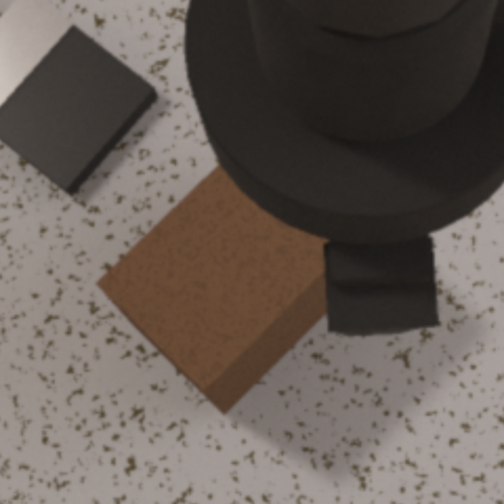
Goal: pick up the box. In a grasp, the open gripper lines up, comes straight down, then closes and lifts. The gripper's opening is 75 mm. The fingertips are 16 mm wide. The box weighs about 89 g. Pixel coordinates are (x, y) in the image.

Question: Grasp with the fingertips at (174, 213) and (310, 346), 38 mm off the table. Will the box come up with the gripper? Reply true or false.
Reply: true
